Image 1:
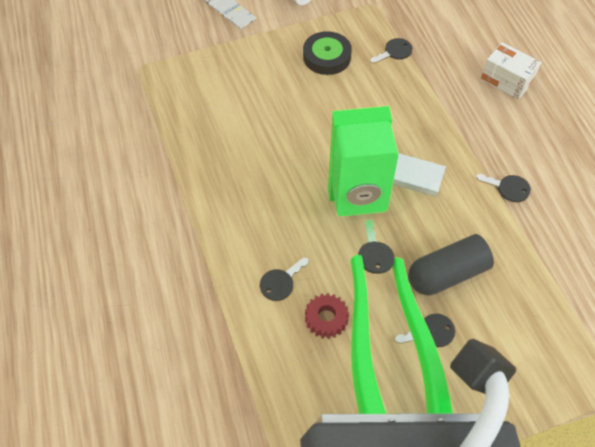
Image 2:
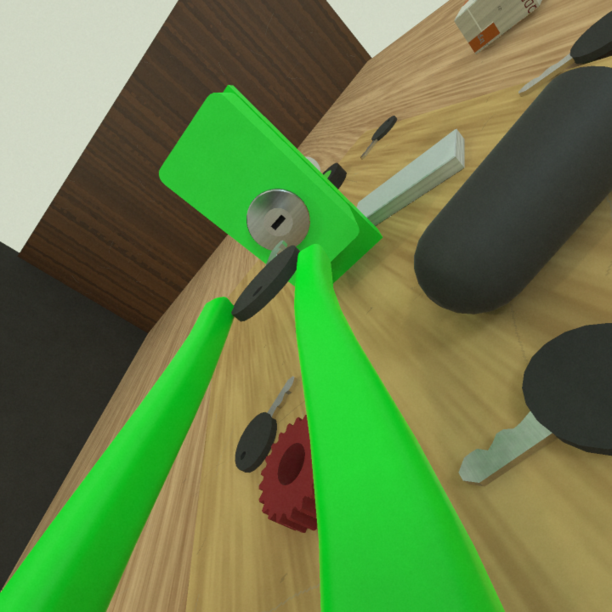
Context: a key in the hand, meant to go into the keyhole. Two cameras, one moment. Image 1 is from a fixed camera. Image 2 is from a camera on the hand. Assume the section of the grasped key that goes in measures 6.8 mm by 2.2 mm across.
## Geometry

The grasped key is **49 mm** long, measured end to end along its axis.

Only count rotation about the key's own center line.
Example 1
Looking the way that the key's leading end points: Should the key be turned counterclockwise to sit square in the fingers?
no
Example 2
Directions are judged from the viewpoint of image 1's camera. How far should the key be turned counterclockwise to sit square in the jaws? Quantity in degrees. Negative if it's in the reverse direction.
-14
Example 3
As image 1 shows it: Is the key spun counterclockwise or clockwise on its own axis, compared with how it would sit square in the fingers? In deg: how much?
counterclockwise, 14 degrees
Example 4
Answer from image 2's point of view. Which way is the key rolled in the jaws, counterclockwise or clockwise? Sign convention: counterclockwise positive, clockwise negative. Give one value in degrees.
14
